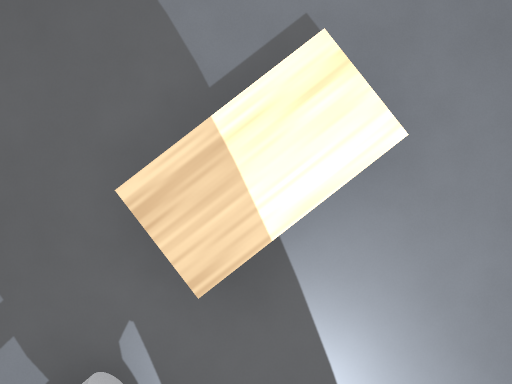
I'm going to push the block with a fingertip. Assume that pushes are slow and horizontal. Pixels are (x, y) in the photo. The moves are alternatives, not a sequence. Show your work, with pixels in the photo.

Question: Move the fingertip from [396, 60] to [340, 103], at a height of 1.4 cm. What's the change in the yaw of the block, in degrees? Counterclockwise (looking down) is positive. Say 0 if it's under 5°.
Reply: Center of mass: [261, 166]
The line of the push goes through the center of mass.
That leaves almost no lever to turn it.
Answer: 0

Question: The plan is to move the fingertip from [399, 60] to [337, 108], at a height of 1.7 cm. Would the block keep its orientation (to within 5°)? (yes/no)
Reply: Center of mass: [261, 166]
Looking along the push, its line passes 0.1 cm left of the center of mass.
That leaves almost no lever to turn it.
Answer: yes

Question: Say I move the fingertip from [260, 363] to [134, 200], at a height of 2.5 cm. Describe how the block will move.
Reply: Center of mass: [261, 166]
Looking along the push, its line passes 5.3 cm left of the center of mass.
Pushing on the left turns it clockwise.
Answer: It slides, and turns clockwise by about 40° (seen from above).

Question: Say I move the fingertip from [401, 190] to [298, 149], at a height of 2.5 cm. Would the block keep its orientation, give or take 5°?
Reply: Center of mass: [261, 166]
Looking along the push, its line passes 1.2 cm right of the center of mass.
Pushing on the right turns it counterclockwise.
Answer: No.

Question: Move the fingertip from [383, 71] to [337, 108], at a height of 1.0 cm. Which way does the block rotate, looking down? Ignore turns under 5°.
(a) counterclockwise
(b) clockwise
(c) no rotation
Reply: Center of mass: [261, 166]
The line of the push goes through the center of mass.
That leaves almost no lever to turn it.
Answer: c

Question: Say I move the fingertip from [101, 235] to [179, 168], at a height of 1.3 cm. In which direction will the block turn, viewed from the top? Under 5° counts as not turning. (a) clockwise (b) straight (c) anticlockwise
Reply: Center of mass: [261, 166]
Looking along the push, its line passes 2.5 cm left of the center of mass.
Pushing on the left turns it clockwise.
Answer: a
